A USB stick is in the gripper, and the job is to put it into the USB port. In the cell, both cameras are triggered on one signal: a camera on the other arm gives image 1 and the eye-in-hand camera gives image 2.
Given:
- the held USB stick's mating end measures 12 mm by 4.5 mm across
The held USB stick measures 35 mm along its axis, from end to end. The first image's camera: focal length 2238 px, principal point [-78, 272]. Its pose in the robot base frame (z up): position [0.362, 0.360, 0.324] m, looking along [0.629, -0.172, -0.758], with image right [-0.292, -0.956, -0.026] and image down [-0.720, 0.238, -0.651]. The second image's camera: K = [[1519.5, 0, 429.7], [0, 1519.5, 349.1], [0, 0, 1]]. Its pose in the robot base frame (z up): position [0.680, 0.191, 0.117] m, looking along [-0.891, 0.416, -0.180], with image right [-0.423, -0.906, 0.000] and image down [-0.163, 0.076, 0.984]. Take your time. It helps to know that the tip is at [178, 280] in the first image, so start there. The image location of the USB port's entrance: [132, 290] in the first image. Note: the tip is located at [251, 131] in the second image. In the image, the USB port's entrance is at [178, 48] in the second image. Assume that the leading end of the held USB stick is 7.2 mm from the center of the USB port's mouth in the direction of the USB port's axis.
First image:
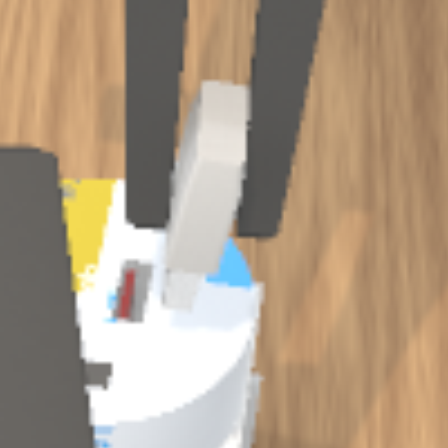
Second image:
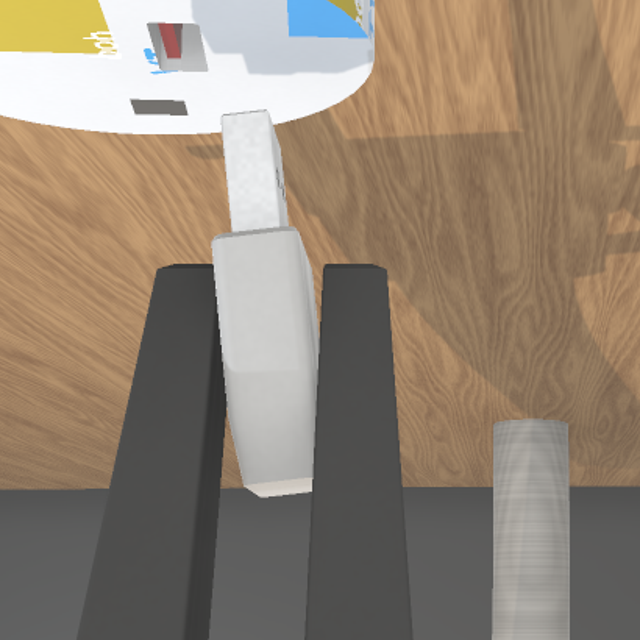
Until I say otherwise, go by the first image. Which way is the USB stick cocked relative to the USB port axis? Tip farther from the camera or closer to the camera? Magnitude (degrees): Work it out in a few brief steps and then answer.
If it were straight, the USB stick would be seen about 41° from end-on
It's seen about 40° from end-on
Its back end leans 41 - 40 = 1° closer to the camera, so its tip points farther from the camera
Answer: 1° farther
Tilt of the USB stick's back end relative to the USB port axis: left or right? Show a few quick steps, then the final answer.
Tip at [178, 280]
30 mm back along its center line: [217, 144]
If it were straight, that would be at [191, 139]
The difference has a component of 25.6 px right
At about 7.27 px/mm, that's 25.6 / 7.27 = 3.5 mm
Its back end leans asin(3.5 / 30) = 7° that way, so its tip points left
Answer: right
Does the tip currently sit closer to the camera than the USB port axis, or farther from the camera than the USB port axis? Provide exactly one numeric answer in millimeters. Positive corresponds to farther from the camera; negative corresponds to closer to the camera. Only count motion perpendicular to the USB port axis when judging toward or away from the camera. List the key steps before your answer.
The first image: tip at [178, 280], USB port at [132, 290]
The second image: tip at [251, 131], USB port at [178, 48]
Let g be the gap along the axis, d the offset away from the first image's camera, and s the offset to the right in the first image
s ≈ 6.7 mm
In the first image it looks 2.1 mm out along the axis: 0.65 g + 0.76 d - 0.01 s = 2.1
In the second image it looks 7.4 mm out along the axis: 0.93 g - 0.36 d - 0.07 s = 7.4
Solving: g = 7.2 mm, d = -3.3 mm
Answer: -3.3
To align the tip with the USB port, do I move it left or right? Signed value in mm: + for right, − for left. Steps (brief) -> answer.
Tip at [178, 280], USB port at [132, 290]
Gap along the axis ≈ 7.2 mm
Pushed straight in, it lands at [175, 310]
Its miss has a component of 44.2 px right
Scale that way ≈ 6.62 px/mm
Offset = 44.2 / 6.62 = 6.7 mm
Answer: -6.7
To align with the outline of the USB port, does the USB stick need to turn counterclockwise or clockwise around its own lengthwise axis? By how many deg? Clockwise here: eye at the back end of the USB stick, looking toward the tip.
4° clockwise
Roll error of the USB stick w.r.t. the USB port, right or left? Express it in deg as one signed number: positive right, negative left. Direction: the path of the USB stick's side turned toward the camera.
4
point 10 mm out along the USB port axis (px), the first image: [136, 247]
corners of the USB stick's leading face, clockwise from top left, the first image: [166, 247], [196, 252], [190, 313], [160, 308]
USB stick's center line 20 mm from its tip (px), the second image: [272, 333]
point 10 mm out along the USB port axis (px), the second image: [175, 149]
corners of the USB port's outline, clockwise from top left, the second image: [146, 22], [198, 23], [208, 72], [160, 70]
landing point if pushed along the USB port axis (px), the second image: [253, 60]
